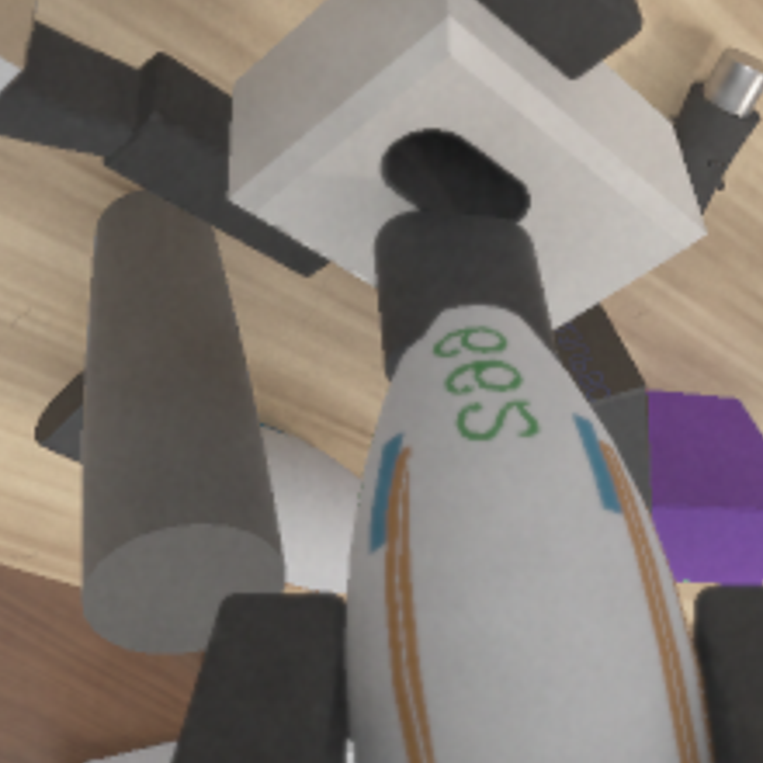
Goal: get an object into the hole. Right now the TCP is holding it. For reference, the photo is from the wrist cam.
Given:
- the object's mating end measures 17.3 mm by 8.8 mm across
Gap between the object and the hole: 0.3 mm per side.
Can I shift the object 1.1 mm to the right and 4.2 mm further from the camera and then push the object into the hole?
No. That move goes the wrong way. Roll the object 32.8° clockwise, as seen from its rear end. Shift the object 1.1 mm to the right and 4.2 mm nearer to the camera. Then guide it straight in.
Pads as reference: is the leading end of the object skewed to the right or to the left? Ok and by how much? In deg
left, 6.7°
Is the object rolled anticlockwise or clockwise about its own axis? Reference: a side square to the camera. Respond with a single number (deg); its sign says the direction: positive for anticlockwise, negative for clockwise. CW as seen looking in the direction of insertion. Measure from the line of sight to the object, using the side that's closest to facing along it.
-20.5
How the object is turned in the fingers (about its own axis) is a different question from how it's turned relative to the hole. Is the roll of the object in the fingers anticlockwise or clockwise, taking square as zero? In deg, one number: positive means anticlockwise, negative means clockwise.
-16.6
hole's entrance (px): (457, 186)
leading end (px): (453, 242)
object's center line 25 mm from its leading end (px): (484, 439)
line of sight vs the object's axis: 46.4°
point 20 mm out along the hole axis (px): (477, 335)
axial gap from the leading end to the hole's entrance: 4.0 mm
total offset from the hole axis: 4.4 mm
